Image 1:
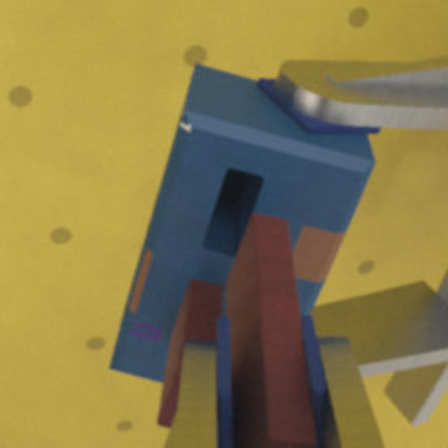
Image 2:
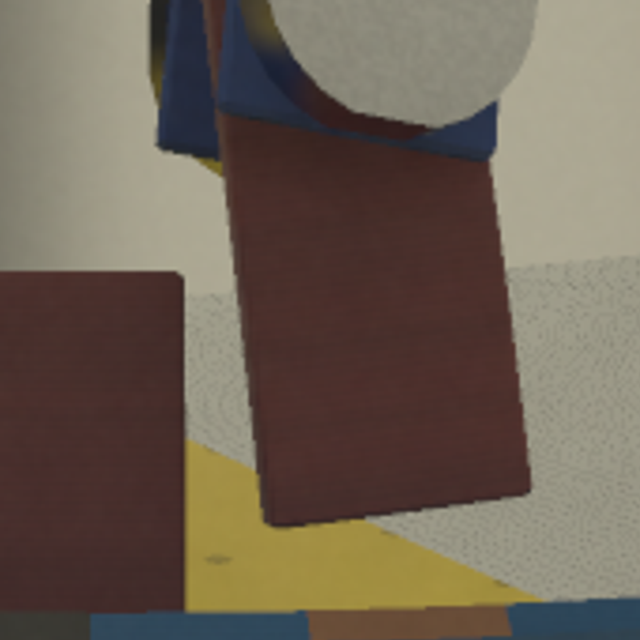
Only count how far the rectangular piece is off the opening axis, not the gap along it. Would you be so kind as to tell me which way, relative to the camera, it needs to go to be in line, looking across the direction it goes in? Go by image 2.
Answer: Away from the camera

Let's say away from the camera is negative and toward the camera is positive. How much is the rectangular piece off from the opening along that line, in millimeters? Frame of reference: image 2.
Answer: +4.6 mm

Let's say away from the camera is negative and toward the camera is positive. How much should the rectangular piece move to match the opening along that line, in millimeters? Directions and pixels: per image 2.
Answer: -4.6 mm

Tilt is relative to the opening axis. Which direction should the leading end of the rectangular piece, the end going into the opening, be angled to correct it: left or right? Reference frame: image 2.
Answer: left

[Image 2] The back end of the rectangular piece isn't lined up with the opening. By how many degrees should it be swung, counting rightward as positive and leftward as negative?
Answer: +5°

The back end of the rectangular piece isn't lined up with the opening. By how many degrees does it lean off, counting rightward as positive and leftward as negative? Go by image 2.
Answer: -5°

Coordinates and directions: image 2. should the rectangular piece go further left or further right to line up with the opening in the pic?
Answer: further right

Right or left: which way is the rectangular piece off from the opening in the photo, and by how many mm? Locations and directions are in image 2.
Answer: Left, 1.4 mm

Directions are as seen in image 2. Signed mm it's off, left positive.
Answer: 1.4 mm

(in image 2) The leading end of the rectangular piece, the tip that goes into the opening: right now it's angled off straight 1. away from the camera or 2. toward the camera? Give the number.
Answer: 1
